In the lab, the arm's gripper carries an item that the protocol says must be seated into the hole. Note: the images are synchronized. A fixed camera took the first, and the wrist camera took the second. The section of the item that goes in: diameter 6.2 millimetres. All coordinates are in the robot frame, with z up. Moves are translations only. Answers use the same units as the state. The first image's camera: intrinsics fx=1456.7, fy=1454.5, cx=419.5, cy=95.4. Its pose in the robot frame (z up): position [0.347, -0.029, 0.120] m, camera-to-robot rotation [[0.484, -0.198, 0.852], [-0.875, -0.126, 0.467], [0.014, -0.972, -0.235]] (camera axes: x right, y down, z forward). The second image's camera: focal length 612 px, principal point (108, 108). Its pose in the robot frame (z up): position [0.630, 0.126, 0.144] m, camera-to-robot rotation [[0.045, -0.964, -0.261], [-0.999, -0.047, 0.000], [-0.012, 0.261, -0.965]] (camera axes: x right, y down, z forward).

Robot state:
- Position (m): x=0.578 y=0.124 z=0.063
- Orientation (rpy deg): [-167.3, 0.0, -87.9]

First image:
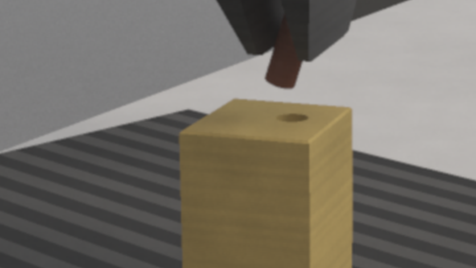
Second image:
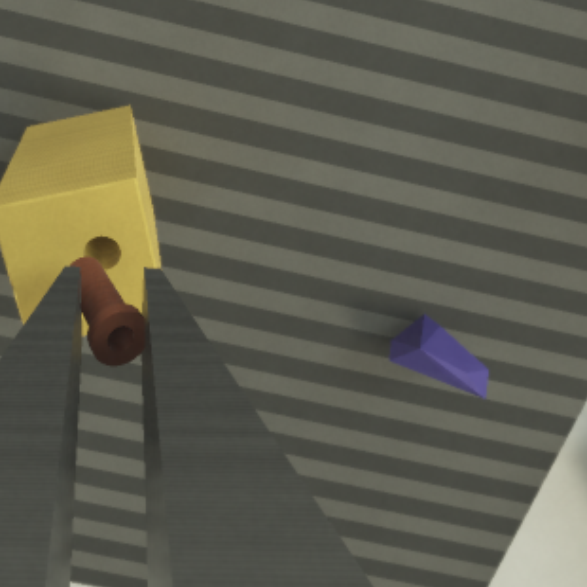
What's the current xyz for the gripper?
x=0.578 y=0.124 z=0.063
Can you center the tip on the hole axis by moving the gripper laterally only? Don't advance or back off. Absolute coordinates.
x=0.578 y=0.121 z=0.063
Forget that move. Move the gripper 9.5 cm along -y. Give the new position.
x=0.578 y=0.029 z=0.063
